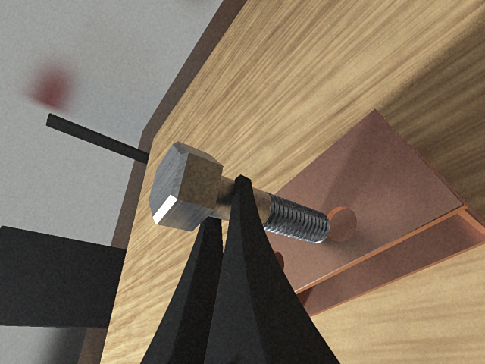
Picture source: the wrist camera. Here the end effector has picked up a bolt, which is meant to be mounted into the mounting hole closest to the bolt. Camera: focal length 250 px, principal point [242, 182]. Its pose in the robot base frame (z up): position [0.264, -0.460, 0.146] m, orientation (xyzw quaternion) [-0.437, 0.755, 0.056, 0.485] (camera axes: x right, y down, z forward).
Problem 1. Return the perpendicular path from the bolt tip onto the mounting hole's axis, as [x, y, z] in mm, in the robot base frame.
[-2.7, -11.7, 0.0]
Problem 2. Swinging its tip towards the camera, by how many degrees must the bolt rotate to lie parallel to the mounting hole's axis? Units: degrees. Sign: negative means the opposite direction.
1
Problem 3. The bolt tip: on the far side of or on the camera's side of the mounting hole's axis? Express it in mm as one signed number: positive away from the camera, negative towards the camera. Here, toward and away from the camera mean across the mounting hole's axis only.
9.4
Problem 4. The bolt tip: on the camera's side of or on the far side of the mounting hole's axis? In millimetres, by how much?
Far side, 9.4 mm
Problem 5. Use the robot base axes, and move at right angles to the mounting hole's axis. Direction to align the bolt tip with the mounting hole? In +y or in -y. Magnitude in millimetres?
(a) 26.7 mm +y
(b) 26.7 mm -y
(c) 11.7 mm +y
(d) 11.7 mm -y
d
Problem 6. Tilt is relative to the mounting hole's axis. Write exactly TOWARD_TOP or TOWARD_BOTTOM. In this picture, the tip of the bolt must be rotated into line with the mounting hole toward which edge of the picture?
TOWARD_BOTTOM
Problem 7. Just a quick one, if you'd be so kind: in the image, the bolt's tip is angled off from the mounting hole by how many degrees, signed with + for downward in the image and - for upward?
-3°
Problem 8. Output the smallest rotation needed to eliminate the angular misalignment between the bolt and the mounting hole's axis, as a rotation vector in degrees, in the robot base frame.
[1, 2, 0]
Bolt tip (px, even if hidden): [317, 227]
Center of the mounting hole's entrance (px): [339, 223]
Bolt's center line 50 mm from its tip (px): [256, 208]
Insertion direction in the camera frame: [0.78, 0.34, 0.52]
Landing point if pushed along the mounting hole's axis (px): [323, 229]
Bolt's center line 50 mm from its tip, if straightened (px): [256, 204]
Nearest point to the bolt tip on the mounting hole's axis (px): [334, 221]
